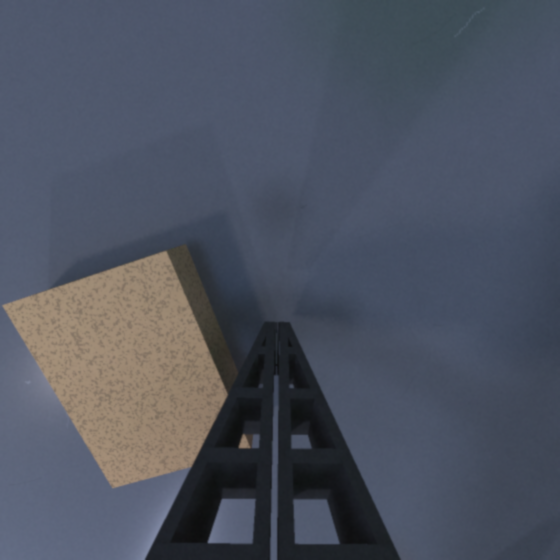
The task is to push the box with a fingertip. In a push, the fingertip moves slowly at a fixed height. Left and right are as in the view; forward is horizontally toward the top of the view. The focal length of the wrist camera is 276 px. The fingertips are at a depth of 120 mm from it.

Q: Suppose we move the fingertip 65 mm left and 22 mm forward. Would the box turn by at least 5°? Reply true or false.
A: true
